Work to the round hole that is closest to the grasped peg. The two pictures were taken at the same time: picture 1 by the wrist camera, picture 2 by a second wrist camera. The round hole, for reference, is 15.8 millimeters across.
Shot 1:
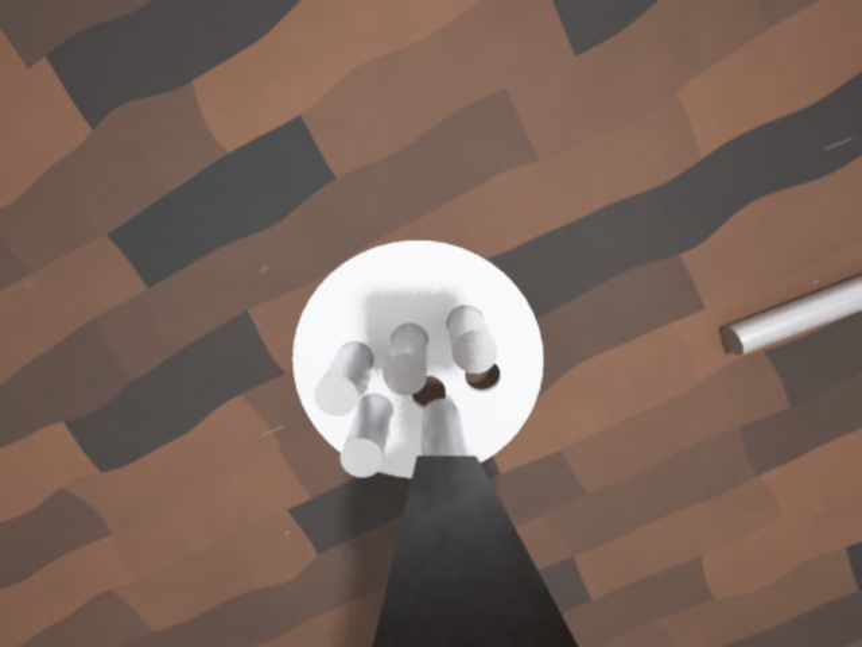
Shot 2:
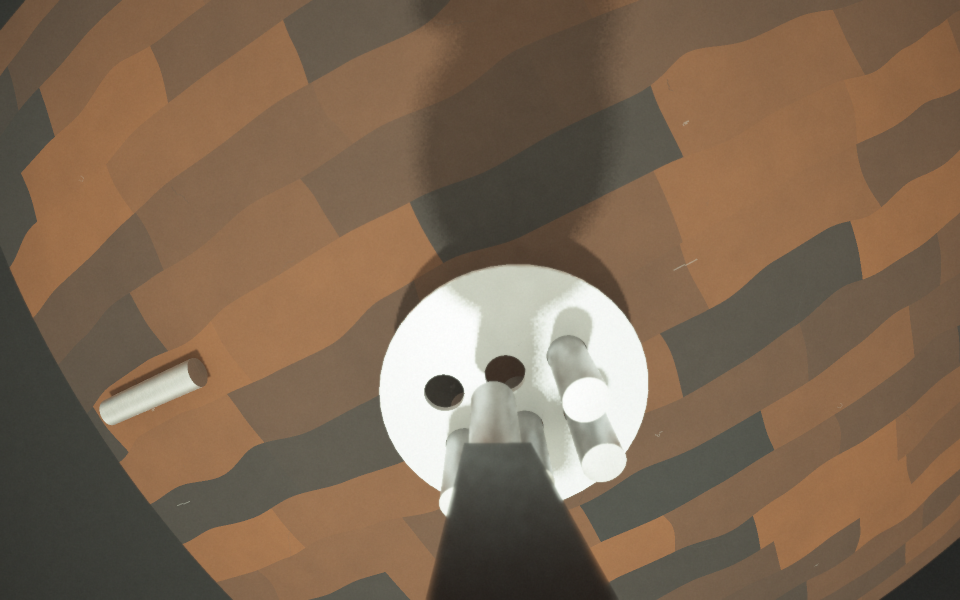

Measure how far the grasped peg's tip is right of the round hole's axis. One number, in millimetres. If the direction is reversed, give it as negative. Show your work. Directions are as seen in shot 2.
Leading end at [493, 401], round hole at [505, 374]
Gap along the axis ≈ 23.6 mm
Pushed straight in, it lands at [491, 374]
Its miss has a component of 13.3 px left
Scale that way ≈ 2.64 px/mm
Offset = 13.3 / 2.64 = 5.0 mm
So: -5.0
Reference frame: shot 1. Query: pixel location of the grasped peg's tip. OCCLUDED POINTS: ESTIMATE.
[441, 417]
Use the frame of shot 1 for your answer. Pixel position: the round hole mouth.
[428, 392]
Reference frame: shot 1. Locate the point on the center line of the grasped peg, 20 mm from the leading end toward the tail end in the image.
[443, 443]
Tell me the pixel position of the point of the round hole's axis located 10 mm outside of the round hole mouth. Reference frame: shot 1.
[428, 402]
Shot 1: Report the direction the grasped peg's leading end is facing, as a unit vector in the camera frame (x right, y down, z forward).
[0.00, -0.24, 0.97]
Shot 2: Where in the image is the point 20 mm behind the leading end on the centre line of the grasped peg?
[494, 430]
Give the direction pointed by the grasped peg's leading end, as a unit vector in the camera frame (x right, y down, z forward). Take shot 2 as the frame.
[0.00, -0.24, 0.97]
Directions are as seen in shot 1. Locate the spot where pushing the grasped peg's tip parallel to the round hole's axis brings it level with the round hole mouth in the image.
[440, 392]
